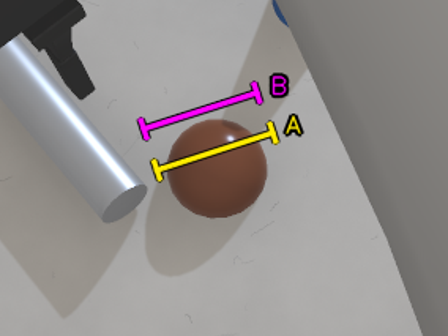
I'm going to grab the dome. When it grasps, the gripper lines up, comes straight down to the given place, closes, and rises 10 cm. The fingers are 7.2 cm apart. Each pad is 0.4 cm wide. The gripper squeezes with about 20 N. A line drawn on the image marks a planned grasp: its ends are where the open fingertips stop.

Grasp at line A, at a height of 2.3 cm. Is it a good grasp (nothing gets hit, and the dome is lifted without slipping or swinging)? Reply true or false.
false
